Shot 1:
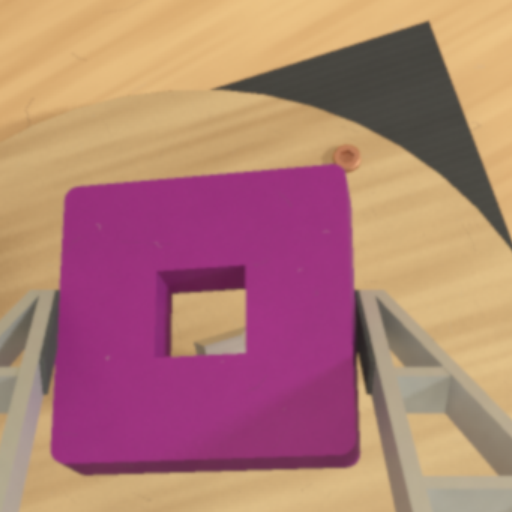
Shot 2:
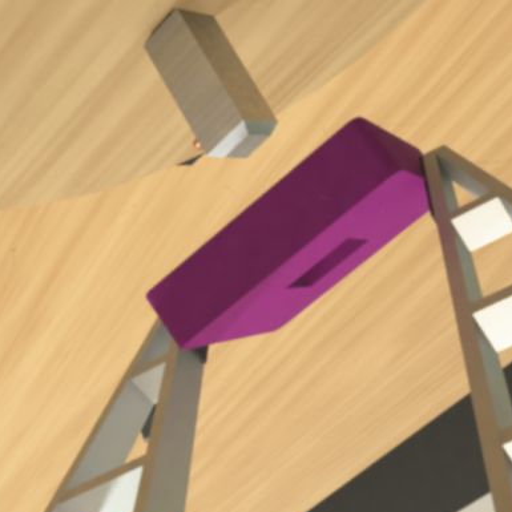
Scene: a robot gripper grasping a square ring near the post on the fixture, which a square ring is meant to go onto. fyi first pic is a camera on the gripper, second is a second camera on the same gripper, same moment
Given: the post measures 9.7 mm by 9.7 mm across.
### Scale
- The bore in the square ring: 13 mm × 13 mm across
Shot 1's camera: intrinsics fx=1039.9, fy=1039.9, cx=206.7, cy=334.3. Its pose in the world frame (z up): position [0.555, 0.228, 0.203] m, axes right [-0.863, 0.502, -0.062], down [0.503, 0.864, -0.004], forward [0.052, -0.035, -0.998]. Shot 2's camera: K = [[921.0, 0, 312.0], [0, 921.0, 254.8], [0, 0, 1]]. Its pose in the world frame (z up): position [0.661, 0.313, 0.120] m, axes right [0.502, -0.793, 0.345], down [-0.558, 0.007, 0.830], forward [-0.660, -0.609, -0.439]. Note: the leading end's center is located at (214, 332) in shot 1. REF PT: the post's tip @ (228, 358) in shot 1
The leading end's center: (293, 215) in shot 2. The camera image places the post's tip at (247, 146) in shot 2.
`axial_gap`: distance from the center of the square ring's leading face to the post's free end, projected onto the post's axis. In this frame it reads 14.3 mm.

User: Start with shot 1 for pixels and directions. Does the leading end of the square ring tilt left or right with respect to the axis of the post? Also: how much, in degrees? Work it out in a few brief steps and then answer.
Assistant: Leading end at (214, 332)
10 mm back along its center line: (199, 310)
If it were straight, that would be at (205, 315)
The difference has a component of 5.4 px left
At about 7.04 px/mm, that's 5.4 / 7.04 = 0.8 mm
Its tail end leans asin(0.8 / 10) = 5° that way, so its leading end points right
Answer: 5 degrees right

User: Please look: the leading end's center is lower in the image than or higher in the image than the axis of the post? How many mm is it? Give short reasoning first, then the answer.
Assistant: Leading end at (214, 332), post at (228, 358)
Gap along the axis ≈ 14.3 mm
Pushed straight on, it lands at (224, 353)
Its miss has a component of 5.2 px up in the image
Scale that way ≈ 5.98 px/mm
Offset = 5.2 / 5.98 = 0.9 mm
Answer: 0.9 mm higher

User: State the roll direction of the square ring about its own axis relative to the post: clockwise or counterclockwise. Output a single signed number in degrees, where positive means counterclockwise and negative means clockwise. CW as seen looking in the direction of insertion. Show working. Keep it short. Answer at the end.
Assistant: Across its leading end, its midline runs from (79, 339) to (356, 324)
Matched to the post, that would run from (82, 374) to (349, 288)
So it's rolled about 15° clockwise
Answer: -15

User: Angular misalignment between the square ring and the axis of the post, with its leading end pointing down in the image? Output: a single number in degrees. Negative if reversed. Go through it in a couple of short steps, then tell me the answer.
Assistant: Leading end at (214, 332)
10 mm back along its center line: (199, 310)
If it were straight, that would be at (205, 315)
The difference has a component of 4.6 px up in the image
At about 6.86 px/mm, that's 4.6 / 6.86 = 0.7 mm
Its tail end leans asin(0.7 / 10) = 4° that way, so its leading end points down in the image
Answer: +4

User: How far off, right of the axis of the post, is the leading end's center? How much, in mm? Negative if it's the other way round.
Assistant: -0.5
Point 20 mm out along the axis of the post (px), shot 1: (212, 328)
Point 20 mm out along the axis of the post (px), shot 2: (306, 245)
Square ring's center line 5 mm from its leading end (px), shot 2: (311, 239)
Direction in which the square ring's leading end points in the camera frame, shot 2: [-0.58, -0.79, 0.20]
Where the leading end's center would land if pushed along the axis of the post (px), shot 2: (251, 145)

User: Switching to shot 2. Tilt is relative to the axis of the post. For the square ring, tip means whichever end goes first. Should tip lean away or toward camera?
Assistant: away

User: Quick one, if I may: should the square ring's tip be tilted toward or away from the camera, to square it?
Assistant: Away
